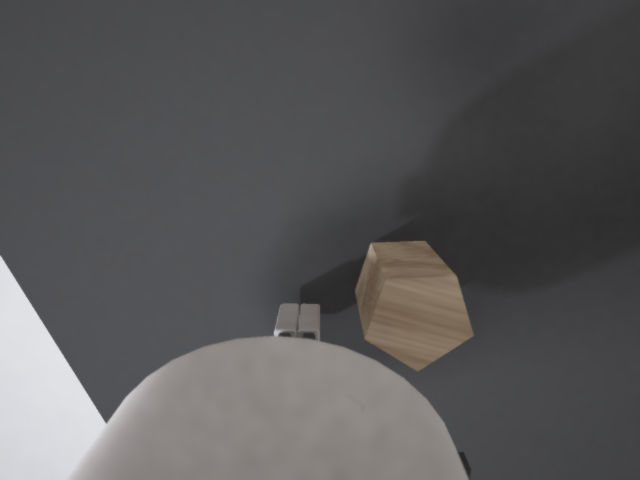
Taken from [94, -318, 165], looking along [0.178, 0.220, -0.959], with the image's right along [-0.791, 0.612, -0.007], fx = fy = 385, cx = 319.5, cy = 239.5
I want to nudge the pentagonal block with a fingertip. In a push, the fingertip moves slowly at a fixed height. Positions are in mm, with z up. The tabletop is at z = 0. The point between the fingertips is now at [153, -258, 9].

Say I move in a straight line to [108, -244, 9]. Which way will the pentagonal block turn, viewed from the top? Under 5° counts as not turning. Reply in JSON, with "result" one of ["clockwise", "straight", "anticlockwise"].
{"result": "straight"}
